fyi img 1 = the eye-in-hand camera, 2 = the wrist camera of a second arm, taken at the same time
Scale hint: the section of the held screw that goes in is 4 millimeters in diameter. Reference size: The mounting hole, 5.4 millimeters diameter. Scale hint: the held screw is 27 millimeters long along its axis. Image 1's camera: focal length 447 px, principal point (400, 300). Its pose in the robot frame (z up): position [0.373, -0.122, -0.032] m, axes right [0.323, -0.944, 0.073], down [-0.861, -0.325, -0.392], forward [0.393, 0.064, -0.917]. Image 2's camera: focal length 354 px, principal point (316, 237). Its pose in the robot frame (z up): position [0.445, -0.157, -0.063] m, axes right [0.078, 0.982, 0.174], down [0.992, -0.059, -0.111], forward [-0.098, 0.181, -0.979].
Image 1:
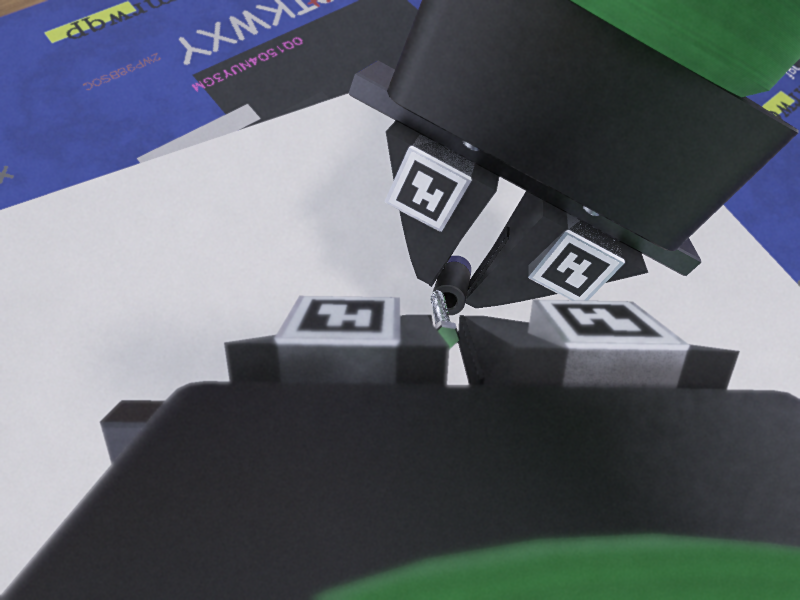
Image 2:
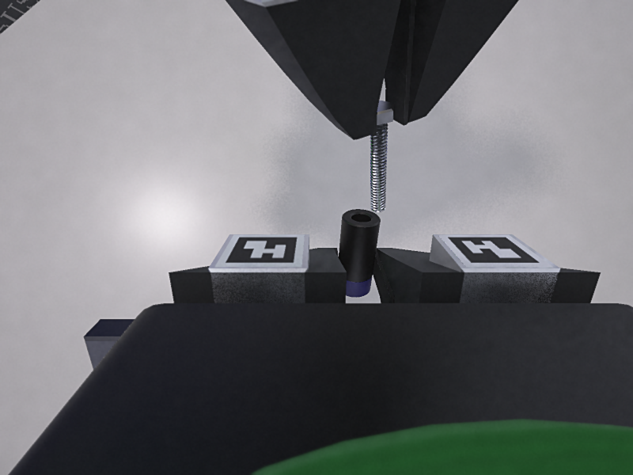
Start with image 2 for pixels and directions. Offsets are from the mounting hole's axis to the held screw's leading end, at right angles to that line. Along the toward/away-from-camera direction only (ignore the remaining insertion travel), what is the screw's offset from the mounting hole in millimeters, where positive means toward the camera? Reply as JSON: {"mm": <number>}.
{"mm": 0.8}
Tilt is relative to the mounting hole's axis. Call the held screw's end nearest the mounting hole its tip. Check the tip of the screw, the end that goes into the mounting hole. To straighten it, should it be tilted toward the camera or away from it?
Toward the camera
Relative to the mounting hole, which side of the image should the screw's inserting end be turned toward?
Left
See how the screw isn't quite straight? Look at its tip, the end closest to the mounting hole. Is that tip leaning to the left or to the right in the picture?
Right
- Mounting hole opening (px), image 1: (447, 301)
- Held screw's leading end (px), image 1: (437, 296)
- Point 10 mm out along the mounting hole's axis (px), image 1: (443, 317)
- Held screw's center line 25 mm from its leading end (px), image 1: (445, 333)
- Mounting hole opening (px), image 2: (361, 216)
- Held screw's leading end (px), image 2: (378, 208)
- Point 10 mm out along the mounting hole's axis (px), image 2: (365, 182)
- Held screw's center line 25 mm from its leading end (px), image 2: (379, 116)
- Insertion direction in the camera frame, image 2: [-0.04, 0.86, 0.50]
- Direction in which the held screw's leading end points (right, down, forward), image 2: [0.11, 0.75, 0.66]
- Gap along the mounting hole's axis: 0.0036 m
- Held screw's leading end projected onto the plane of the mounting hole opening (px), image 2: (376, 220)
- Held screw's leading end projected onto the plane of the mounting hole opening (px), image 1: (438, 291)
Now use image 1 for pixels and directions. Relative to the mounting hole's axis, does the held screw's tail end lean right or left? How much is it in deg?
Right, 10.8°
